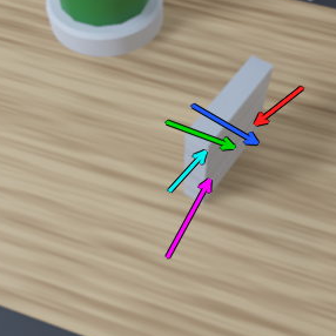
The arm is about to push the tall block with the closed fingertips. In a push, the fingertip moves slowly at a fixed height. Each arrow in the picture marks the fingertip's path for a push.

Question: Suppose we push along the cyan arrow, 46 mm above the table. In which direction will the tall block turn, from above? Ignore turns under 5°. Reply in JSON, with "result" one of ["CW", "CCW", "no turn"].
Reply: {"result": "no turn"}
